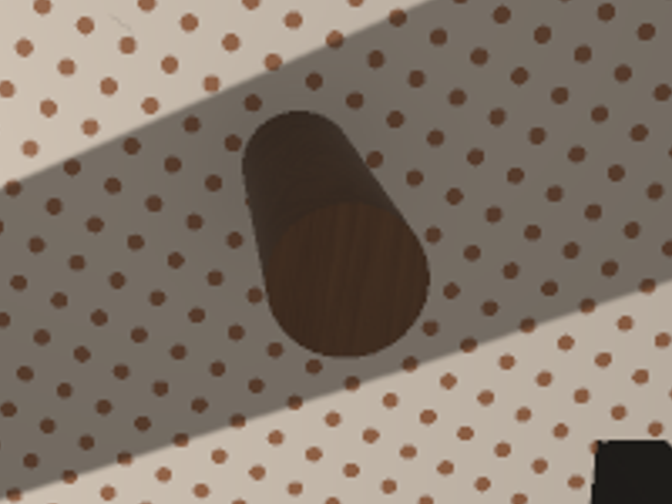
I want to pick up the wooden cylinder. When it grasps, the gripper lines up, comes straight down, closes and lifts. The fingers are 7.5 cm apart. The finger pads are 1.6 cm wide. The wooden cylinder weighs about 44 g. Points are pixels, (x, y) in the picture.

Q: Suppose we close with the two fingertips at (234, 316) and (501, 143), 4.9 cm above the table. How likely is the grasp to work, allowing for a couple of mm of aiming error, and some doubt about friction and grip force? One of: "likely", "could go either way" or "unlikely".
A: likely
